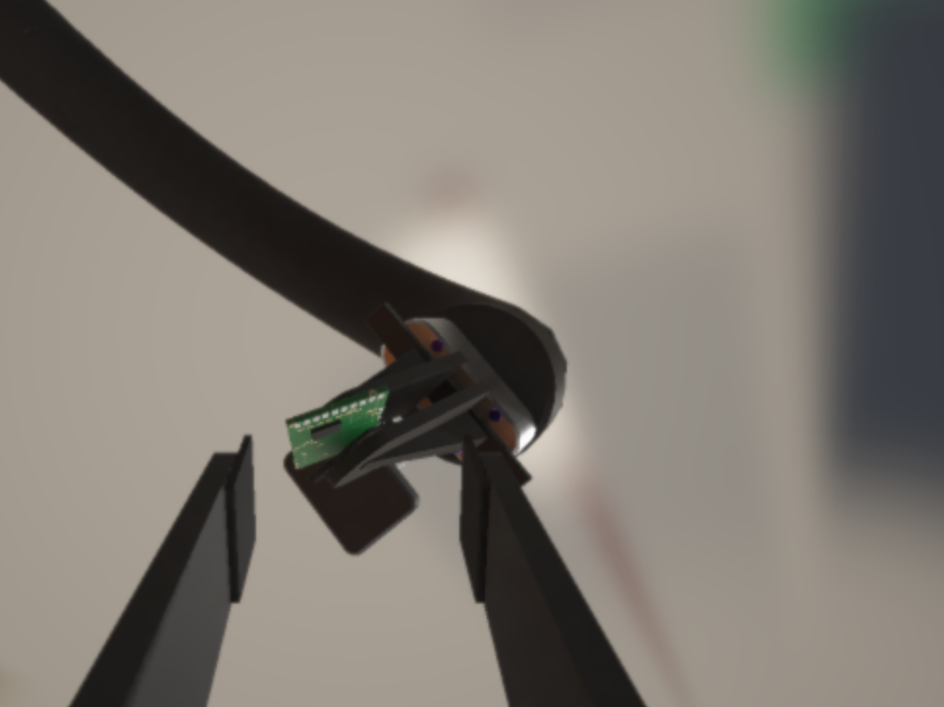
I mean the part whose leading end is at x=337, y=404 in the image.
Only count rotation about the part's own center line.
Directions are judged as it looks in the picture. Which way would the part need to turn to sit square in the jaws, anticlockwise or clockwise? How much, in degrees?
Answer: Anticlockwise, 17.5°
